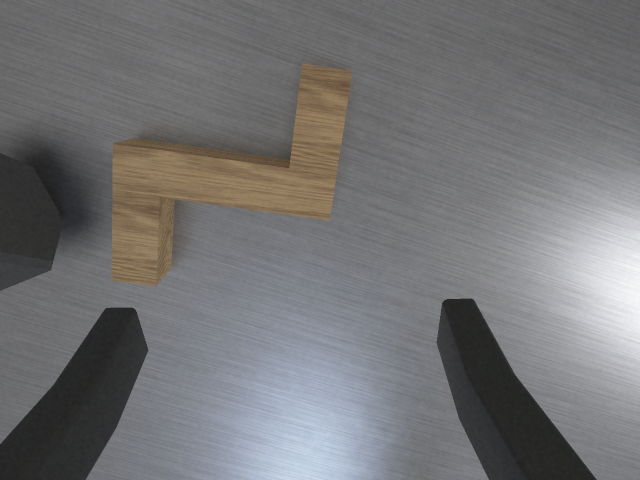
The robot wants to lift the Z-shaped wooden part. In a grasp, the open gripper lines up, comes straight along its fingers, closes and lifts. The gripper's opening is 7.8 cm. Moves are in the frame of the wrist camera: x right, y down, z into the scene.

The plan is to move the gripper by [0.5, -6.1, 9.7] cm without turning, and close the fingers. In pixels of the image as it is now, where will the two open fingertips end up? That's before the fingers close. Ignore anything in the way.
[230, 160] and [398, 155]

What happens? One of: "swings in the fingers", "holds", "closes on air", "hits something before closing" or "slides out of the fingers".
hits something before closing

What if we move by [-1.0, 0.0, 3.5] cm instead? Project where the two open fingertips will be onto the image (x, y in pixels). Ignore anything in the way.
[150, 311] and [381, 305]

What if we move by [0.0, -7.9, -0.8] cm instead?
[130, 15] and [447, 4]

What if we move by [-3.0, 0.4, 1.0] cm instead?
[48, 338] and [322, 332]
